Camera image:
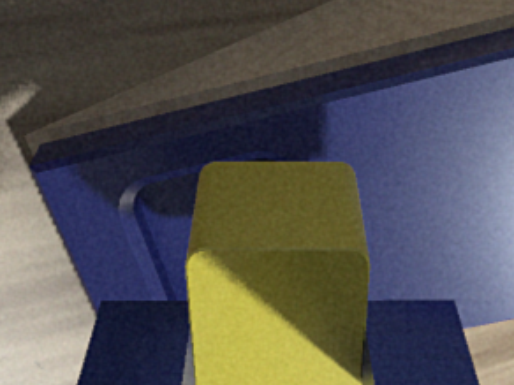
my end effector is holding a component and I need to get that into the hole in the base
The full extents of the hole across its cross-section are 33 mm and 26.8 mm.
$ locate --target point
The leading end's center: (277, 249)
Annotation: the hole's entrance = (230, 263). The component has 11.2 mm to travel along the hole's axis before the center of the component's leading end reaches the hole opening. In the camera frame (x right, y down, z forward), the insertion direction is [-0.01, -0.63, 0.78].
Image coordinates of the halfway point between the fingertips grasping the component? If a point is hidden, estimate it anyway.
(278, 327)
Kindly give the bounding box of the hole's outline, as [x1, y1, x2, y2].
[122, 157, 327, 354]
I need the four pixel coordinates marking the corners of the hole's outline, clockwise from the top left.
(122, 194), (283, 157), (327, 325), (185, 354)
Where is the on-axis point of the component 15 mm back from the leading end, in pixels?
(277, 302)
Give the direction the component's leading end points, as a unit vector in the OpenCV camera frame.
[-0.01, -0.63, 0.78]
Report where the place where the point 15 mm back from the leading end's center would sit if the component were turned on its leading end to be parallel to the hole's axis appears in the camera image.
(277, 302)
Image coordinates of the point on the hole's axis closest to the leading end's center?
(227, 299)
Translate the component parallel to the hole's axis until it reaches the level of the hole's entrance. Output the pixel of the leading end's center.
(277, 215)
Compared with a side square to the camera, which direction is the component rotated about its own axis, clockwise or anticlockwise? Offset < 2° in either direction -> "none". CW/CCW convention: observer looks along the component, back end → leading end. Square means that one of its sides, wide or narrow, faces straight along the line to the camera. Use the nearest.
none
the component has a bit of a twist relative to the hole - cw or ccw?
cw
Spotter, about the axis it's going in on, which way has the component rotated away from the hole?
Clockwise
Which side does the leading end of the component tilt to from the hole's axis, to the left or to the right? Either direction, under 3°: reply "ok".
ok
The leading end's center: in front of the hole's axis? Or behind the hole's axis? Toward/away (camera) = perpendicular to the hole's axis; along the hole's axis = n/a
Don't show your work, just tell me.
In front
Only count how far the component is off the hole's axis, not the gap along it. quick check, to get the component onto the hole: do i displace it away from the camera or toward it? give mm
away from the camera, 9.5 mm
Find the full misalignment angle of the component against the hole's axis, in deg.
0
